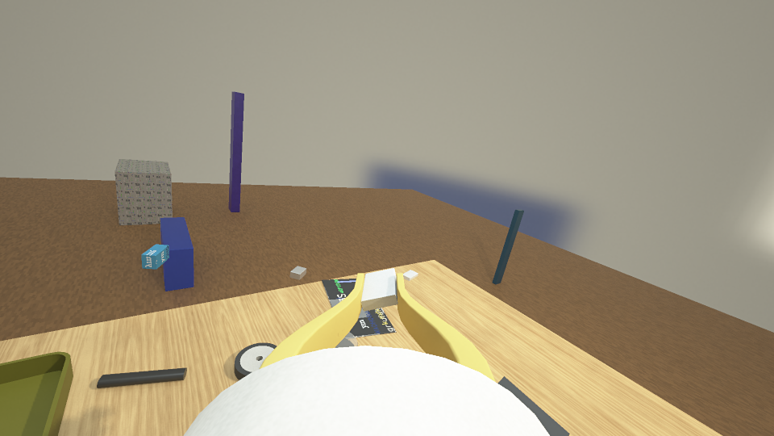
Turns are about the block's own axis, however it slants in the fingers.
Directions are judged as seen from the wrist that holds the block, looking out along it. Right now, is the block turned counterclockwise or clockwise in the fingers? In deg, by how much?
Counterclockwise, 13°
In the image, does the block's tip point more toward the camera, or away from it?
Away
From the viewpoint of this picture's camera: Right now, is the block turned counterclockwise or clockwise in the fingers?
Counterclockwise
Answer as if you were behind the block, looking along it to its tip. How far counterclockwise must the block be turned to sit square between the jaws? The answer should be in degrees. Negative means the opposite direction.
-13
